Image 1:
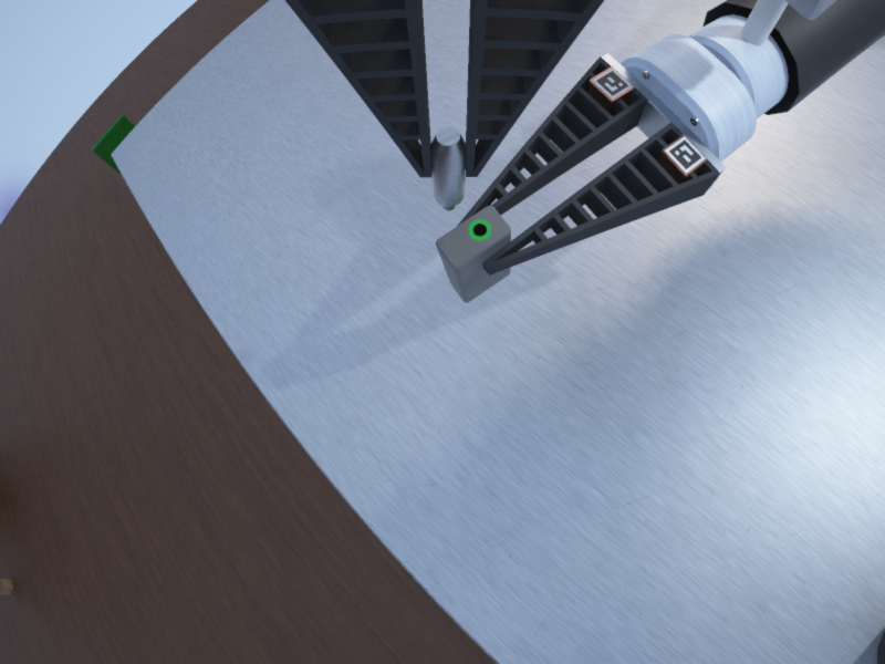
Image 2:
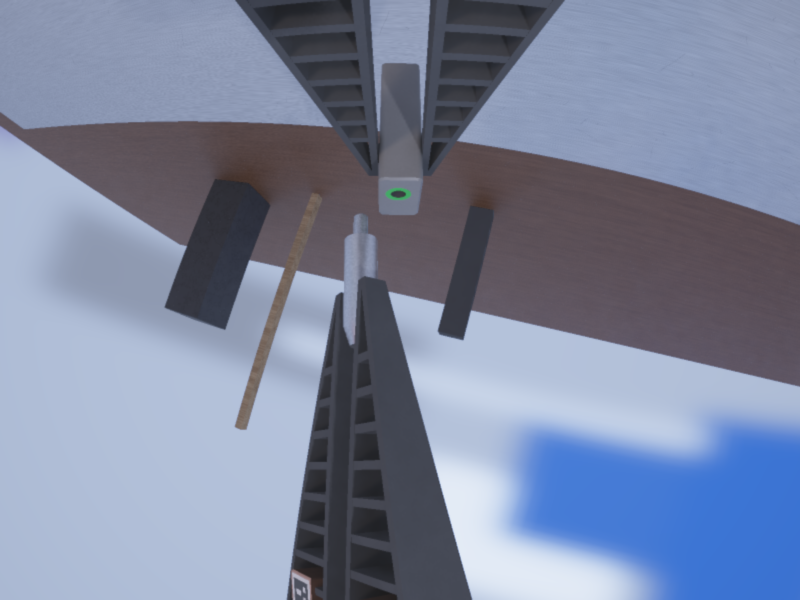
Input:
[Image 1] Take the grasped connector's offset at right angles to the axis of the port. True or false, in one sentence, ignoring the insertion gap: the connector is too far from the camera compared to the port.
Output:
True, it is too far from the camera.
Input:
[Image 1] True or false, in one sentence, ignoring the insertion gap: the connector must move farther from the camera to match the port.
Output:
False, it must not move farther from the camera.
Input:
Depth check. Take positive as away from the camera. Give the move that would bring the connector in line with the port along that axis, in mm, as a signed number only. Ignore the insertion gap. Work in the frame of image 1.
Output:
-11
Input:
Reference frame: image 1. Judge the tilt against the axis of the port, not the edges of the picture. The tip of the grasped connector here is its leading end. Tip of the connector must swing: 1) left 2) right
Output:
2
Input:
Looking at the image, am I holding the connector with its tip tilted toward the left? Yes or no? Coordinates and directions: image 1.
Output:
Yes
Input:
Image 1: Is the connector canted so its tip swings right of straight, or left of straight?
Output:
Left
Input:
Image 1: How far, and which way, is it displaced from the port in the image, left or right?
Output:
11 mm left
